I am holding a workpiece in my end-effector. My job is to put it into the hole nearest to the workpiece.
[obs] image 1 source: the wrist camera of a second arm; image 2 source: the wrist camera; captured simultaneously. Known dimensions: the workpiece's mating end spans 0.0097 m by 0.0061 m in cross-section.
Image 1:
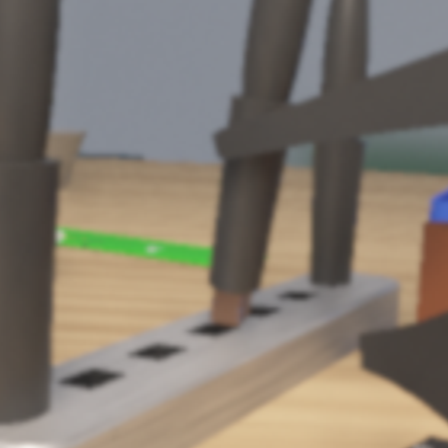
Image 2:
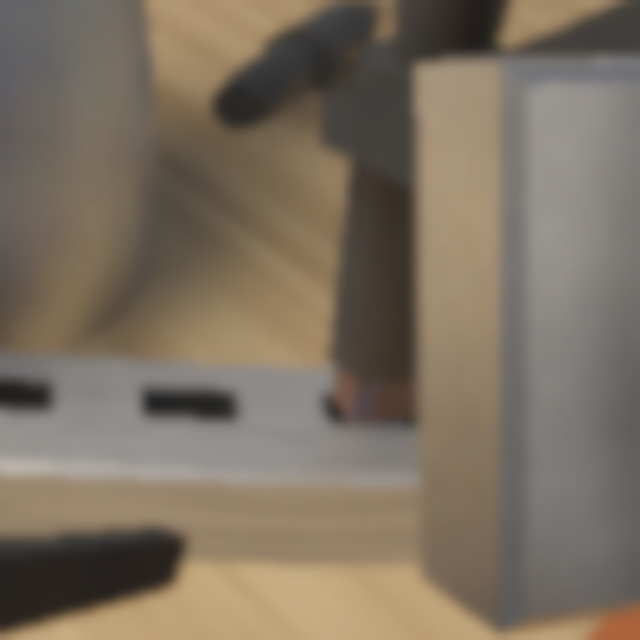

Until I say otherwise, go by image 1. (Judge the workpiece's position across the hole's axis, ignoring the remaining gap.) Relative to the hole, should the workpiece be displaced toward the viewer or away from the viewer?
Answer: Away from the viewer
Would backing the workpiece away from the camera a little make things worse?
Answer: No
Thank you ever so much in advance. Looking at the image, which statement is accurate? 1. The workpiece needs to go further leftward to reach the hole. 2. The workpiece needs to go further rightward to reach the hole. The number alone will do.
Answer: 1
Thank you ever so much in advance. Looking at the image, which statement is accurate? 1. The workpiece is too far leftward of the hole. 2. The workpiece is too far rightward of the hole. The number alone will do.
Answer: 2
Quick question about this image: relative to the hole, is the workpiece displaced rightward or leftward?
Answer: It's displaced rightward.
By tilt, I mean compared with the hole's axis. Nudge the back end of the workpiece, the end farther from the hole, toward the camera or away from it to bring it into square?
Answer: Away from it
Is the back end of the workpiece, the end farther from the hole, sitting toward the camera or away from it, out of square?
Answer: Toward the camera
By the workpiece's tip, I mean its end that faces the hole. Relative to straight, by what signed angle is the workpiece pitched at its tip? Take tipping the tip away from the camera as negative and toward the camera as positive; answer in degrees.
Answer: -3°
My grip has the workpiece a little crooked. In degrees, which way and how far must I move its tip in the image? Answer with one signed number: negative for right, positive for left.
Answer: -6°
